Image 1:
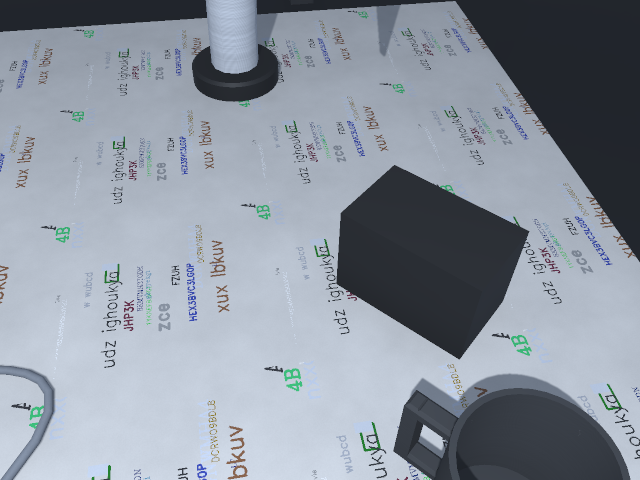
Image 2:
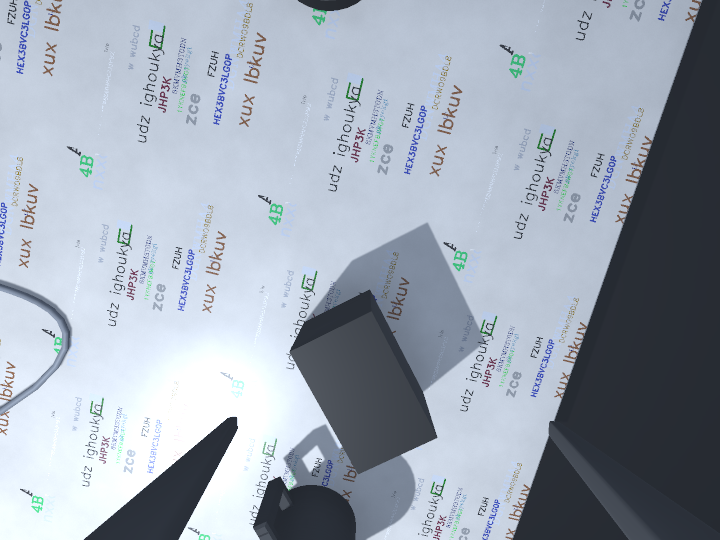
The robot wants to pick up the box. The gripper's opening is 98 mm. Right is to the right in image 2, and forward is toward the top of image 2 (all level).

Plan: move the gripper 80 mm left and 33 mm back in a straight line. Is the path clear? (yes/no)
yes
